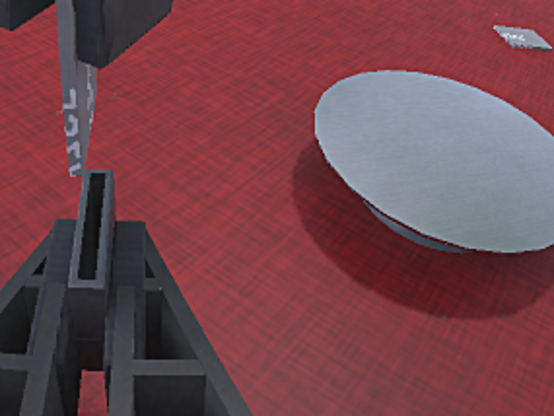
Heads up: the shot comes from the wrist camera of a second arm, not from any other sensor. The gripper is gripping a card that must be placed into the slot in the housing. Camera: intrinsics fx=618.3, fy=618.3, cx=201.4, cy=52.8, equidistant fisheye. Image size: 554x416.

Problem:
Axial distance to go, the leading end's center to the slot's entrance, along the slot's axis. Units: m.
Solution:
0.0100 m

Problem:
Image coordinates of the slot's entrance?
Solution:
(92, 221)

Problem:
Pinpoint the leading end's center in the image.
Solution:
(84, 130)

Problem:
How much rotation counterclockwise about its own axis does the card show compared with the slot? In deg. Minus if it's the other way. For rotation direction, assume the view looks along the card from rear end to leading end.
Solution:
0

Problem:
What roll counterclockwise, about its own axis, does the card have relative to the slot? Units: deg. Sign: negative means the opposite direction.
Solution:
0

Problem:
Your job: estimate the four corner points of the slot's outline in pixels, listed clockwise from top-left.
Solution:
(90, 172), (106, 172), (95, 279), (77, 279)

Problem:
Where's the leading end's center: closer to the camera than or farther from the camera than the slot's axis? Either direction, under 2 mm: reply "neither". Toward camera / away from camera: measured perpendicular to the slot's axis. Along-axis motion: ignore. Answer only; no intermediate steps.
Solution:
farther

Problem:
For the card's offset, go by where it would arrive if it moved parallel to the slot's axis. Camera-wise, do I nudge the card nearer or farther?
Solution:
nearer

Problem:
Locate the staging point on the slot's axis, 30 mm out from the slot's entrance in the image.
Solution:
(80, 58)

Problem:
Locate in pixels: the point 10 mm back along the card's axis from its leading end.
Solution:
(81, 78)

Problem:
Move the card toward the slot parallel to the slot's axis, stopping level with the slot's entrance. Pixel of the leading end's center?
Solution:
(88, 176)

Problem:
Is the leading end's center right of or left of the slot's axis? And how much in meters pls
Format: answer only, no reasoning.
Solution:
left, 0.0001 m

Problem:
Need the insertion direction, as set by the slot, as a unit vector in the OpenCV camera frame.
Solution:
[-0.05, 0.88, 0.48]

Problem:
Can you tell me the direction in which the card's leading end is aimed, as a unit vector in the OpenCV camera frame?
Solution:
[-0.05, 0.88, 0.48]
